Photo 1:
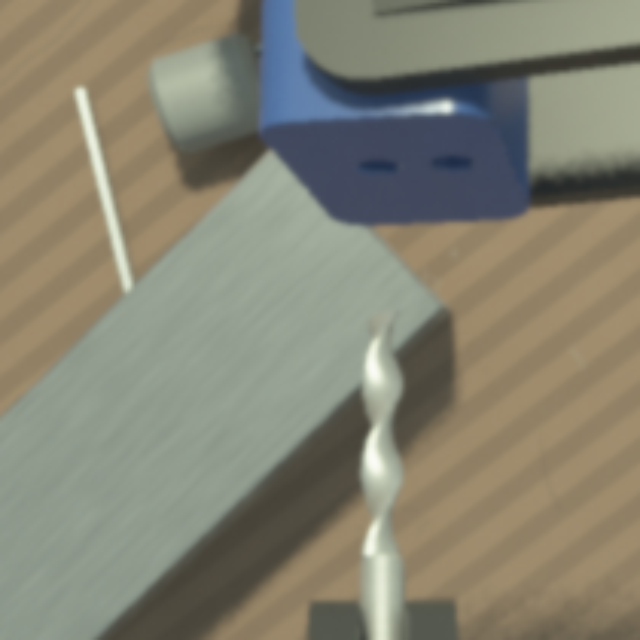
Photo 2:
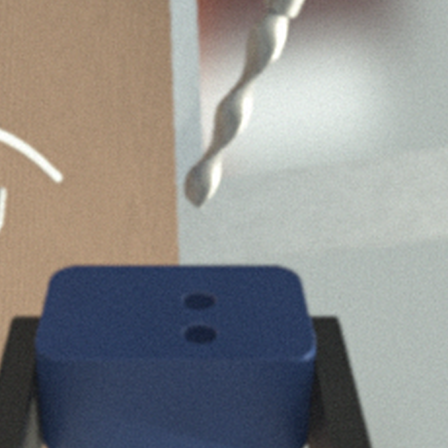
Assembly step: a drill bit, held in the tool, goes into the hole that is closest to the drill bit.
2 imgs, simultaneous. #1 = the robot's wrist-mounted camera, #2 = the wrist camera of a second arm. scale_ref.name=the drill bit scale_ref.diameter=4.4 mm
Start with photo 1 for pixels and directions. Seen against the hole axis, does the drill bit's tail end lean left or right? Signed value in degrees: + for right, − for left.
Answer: 1
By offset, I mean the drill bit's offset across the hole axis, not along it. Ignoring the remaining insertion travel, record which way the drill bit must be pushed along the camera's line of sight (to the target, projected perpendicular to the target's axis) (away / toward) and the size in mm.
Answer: Toward, 0.9 mm
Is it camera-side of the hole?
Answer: No.
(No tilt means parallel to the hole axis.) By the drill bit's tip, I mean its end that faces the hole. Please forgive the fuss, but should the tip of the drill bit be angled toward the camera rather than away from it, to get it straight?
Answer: Yes
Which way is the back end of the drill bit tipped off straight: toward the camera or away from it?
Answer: The back end is tipped toward the camera.
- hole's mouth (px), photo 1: [378, 167]
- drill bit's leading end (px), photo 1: [382, 317]
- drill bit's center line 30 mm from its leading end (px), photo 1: [382, 568]
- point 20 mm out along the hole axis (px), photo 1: [375, 345]
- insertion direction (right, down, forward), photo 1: [0.01, -0.99, 0.15]
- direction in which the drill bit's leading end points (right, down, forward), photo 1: [0.00, -0.87, 0.50]
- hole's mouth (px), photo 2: [198, 299]
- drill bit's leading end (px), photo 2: [192, 199]
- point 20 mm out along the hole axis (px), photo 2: [200, 175]
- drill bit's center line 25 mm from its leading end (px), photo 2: [265, 39]
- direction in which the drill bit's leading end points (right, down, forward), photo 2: [-0.35, 0.79, 0.51]
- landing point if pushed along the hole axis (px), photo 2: [191, 301]
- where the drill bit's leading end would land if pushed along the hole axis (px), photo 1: [384, 170]
